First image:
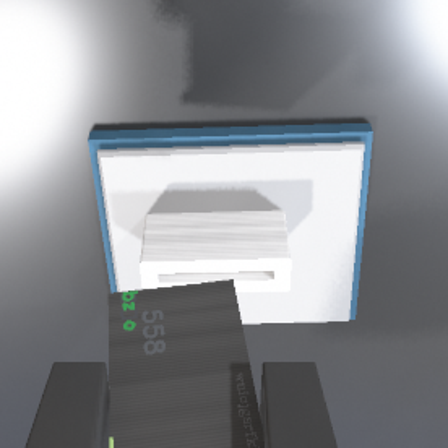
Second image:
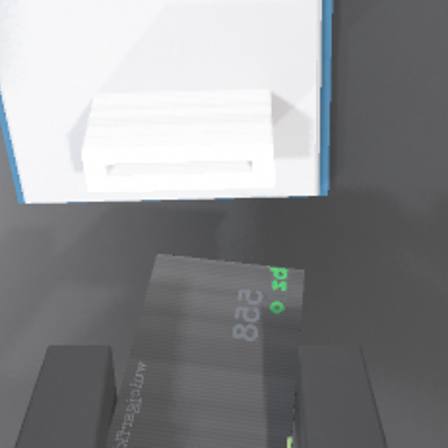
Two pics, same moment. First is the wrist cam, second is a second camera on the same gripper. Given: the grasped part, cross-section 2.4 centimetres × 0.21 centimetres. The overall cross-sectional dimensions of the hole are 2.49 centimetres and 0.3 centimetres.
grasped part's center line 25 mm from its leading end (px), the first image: (184, 418)
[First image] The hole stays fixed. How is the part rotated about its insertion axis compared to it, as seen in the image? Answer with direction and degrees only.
clockwise 2 degrees
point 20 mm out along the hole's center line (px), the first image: (216, 363)
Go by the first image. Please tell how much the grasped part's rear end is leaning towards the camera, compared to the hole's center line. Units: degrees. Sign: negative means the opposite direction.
-1
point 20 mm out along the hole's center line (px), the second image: (170, 268)
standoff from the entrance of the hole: 11 mm
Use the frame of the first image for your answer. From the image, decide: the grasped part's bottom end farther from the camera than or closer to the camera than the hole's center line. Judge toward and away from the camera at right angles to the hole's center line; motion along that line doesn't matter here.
closer
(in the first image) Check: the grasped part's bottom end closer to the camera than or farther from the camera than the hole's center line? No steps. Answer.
closer
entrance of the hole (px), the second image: (179, 168)
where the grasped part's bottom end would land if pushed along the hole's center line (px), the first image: (174, 243)
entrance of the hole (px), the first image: (215, 276)
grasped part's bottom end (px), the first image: (171, 289)
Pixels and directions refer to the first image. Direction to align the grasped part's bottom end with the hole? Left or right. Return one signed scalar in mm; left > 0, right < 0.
-9
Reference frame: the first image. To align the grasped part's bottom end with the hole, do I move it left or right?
right
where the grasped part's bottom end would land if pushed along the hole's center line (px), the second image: (230, 210)
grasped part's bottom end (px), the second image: (230, 265)
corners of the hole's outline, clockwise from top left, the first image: (157, 273), (274, 270), (274, 280), (158, 283)
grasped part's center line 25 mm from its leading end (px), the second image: (204, 415)
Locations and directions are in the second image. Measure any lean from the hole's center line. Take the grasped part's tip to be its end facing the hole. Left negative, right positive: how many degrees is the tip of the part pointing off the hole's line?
8°
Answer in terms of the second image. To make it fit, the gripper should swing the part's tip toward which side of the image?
Left
